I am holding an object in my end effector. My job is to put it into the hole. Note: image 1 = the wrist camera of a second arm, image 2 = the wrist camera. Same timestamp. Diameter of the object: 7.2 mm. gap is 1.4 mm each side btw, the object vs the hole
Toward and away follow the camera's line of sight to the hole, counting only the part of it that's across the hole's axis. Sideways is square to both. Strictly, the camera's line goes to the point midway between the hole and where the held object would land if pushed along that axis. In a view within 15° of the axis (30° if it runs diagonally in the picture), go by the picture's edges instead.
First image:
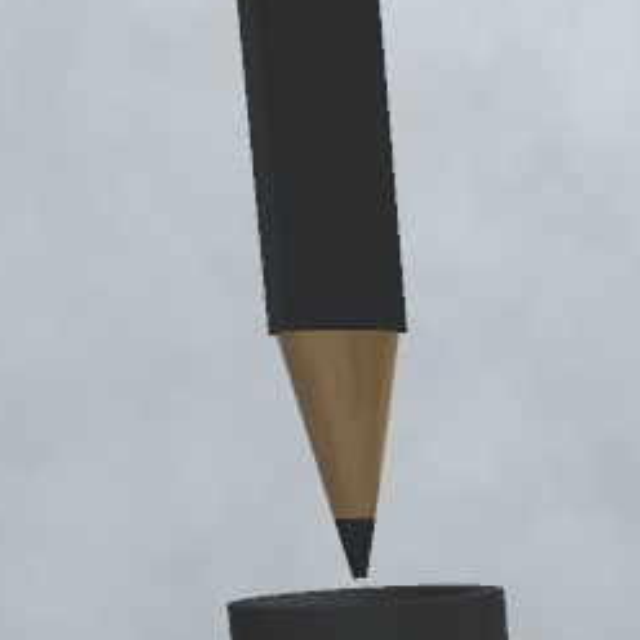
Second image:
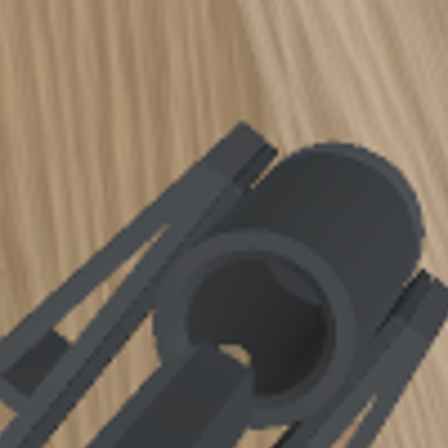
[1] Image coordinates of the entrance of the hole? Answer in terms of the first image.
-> [369, 595]
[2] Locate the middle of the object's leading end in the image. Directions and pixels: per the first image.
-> [360, 578]
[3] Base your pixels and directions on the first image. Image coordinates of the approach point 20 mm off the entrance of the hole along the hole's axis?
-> [336, 229]
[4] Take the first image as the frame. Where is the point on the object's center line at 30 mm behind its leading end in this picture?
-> [309, 12]
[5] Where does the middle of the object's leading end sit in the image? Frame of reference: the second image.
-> [241, 349]
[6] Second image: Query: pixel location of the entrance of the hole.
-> [254, 330]
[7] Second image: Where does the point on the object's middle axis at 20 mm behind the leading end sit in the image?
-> [186, 417]
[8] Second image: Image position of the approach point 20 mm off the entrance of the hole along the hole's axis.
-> [200, 396]
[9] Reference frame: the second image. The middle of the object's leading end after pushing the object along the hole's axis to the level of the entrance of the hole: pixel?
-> [244, 346]
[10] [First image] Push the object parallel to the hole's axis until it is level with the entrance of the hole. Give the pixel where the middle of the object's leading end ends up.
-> [361, 597]
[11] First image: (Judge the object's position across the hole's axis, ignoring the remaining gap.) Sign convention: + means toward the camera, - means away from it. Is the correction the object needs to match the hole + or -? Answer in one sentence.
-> The correction is -.
